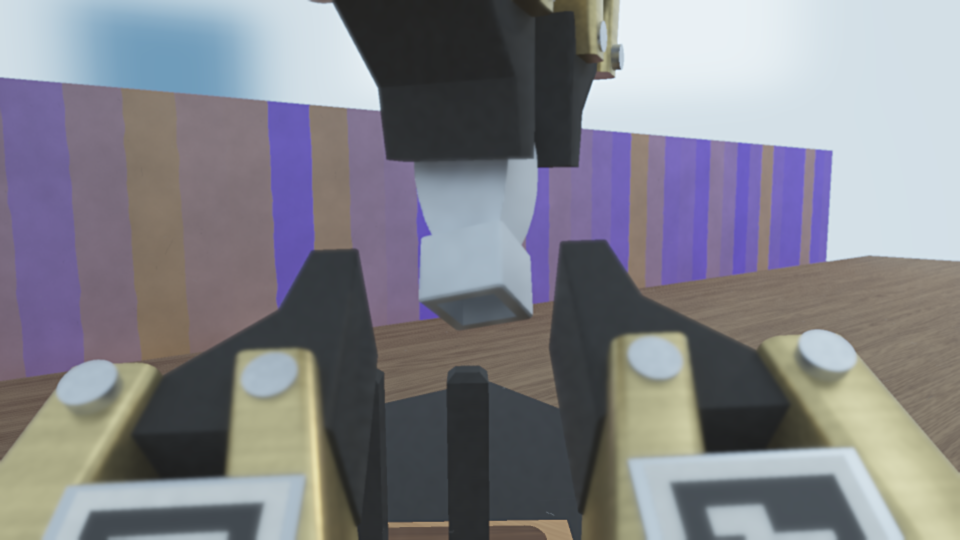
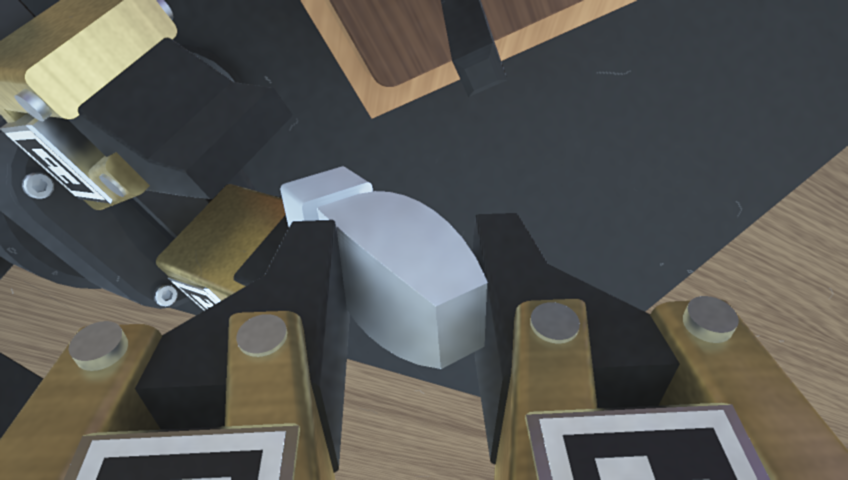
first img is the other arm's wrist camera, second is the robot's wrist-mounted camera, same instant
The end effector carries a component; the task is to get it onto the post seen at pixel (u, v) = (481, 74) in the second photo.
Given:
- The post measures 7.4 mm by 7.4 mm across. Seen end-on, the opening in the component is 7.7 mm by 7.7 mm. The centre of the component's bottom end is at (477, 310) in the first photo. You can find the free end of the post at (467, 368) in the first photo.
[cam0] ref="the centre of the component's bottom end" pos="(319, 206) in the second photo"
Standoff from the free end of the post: 16 mm
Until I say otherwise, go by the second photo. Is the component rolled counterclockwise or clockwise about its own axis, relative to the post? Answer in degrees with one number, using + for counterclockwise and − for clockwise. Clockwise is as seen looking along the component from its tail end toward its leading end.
-24.5
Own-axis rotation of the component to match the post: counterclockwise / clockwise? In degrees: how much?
Counterclockwise, 24.5°
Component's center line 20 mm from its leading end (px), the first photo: (477, 180)
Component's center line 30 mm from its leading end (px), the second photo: (417, 287)
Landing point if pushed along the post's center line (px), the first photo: (478, 434)
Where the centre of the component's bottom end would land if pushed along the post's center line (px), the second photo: (327, 151)
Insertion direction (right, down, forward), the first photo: [0.01, 0.99, 0.12]
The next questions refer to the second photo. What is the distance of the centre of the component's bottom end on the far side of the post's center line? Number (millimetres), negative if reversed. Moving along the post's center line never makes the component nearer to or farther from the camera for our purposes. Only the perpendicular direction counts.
15
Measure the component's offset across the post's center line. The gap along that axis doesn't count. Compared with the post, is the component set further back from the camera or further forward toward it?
Further back
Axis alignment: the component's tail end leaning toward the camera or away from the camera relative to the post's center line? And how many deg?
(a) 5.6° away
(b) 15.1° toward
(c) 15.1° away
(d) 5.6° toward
b
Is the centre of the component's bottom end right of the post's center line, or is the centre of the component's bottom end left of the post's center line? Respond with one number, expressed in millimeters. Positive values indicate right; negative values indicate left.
-28
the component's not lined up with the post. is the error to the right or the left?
to the left
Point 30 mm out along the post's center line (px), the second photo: (509, 179)
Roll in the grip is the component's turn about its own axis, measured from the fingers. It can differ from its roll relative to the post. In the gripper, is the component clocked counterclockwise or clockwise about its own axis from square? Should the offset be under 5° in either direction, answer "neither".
neither
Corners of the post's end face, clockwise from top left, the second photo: (464, 69), (488, 58), (497, 80), (474, 90)
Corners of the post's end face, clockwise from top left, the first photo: (455, 365), (479, 365), (479, 372), (455, 372)
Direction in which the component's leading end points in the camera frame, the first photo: [0.00, 0.89, -0.45]
